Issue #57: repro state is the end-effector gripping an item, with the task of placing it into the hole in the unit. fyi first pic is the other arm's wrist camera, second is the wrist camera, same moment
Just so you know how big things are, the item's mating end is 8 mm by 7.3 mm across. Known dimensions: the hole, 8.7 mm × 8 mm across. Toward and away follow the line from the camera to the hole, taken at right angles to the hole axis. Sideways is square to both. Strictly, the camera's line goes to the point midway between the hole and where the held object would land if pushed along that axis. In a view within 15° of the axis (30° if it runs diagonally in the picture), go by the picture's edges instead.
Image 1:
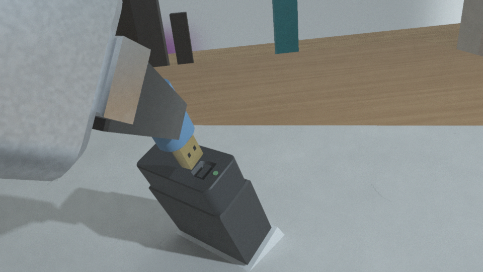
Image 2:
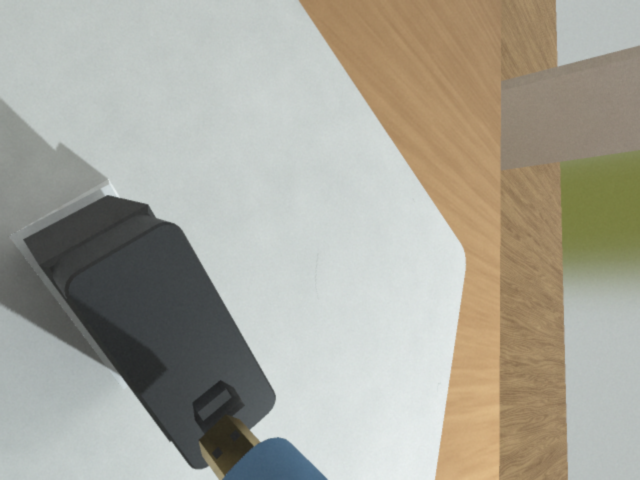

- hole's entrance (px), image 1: (202, 169)
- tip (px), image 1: (190, 160)
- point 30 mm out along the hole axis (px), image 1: (169, 110)
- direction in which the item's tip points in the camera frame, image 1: [0.27, 0.70, 0.66]
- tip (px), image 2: (223, 439)
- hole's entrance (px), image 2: (216, 406)
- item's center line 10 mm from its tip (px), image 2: (250, 473)
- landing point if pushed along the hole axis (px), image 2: (204, 417)
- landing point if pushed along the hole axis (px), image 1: (198, 174)
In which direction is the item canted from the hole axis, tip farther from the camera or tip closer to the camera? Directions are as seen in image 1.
farther
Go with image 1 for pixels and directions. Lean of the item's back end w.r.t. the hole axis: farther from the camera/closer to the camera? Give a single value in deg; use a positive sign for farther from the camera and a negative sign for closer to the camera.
-3
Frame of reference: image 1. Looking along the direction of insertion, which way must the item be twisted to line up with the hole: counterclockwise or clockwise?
clockwise
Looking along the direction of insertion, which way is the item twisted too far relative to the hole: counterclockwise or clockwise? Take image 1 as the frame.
counterclockwise
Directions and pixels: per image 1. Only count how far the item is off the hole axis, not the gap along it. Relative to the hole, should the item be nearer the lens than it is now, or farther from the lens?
Farther
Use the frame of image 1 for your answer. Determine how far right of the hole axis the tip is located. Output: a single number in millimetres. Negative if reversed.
-2
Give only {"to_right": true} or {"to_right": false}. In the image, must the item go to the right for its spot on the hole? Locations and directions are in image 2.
{"to_right": true}
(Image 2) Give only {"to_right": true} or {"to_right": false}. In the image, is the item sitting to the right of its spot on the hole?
{"to_right": false}
